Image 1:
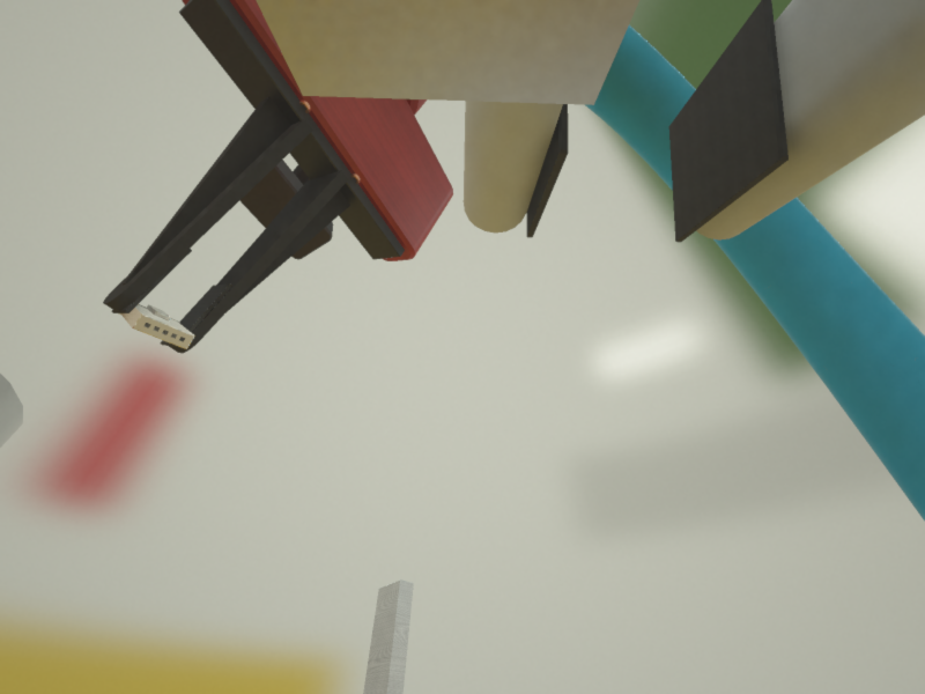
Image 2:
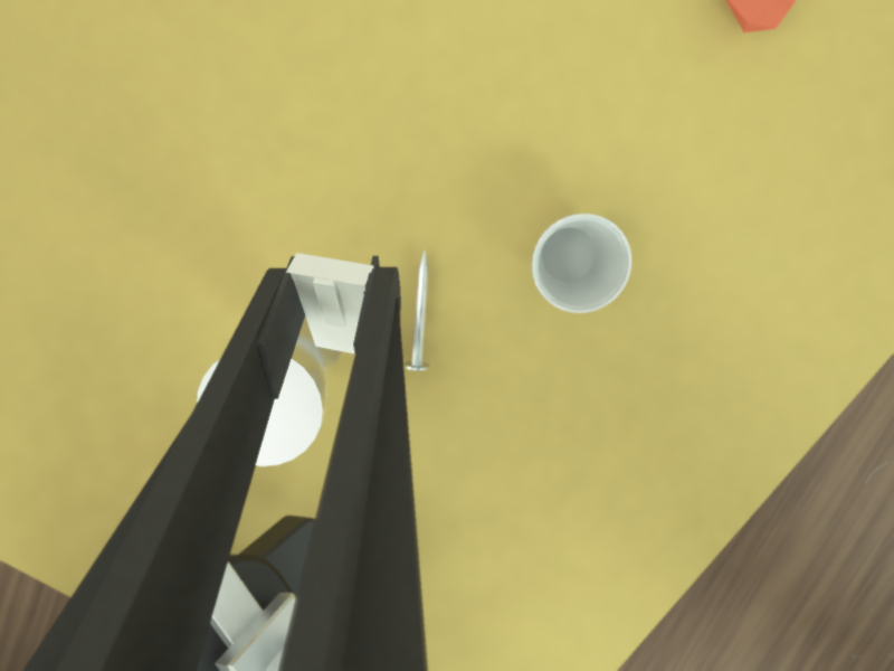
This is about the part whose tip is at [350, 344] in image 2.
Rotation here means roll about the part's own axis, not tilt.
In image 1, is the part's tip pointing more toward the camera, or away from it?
toward
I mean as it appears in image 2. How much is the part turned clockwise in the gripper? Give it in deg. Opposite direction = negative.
13
